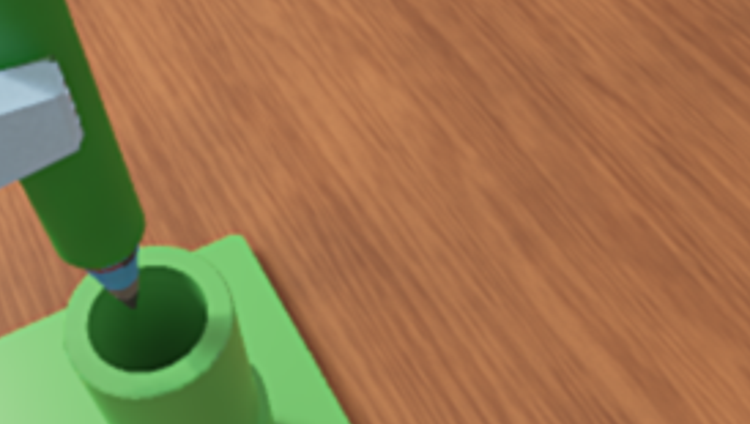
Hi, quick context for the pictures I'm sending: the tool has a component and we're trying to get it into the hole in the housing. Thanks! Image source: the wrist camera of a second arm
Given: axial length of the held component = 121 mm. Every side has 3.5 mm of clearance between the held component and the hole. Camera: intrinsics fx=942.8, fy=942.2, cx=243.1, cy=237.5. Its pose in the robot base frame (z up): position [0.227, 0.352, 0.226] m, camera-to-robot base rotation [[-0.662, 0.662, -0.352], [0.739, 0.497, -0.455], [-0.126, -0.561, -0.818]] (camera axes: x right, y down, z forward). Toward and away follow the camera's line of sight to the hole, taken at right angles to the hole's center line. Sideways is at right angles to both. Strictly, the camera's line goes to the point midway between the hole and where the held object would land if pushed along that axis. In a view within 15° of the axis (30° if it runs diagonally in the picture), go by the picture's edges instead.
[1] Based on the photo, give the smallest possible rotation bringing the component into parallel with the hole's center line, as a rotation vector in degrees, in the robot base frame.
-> [0, 0, 0]

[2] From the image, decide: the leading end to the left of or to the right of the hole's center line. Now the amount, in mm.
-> Left, 1.5 mm

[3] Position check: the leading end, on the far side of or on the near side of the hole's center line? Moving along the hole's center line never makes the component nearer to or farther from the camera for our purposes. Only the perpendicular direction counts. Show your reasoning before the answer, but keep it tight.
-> Leading end at [133, 305], hole at [147, 317]
Gap along the axis ≈ 1.2 mm
Pushed straight in, it lands at [134, 309]
Its miss has a component of 12.8 px to the far side
Scale that way ≈ 4.67 px/mm
Offset = 12.8 / 4.67 = 2.7 mm
Final answer: Far side

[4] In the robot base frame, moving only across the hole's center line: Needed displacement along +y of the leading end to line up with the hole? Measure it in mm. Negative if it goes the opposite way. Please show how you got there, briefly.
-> Move right ≈ 1.5 mm, along [-0.91, 0.42, 0.00]
Move to the far side ≈ -2.7 mm, along [-0.42, -0.91, 0.00]
y: 1.5 × 0.42 + -2.7 × -0.91 = 3.1 mm
Final answer: 3.1
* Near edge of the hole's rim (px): [169, 367]
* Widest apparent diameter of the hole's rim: 125 px
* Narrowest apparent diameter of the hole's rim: 104 px
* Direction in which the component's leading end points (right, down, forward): [0.13, 0.56, 0.82]
